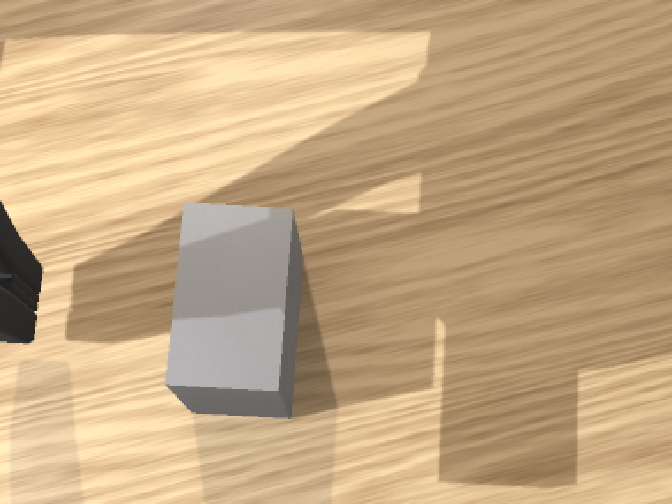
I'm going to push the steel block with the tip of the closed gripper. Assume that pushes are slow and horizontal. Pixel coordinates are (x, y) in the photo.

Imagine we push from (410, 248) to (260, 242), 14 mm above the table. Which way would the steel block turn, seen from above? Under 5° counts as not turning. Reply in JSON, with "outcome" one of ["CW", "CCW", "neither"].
{"outcome": "CCW"}
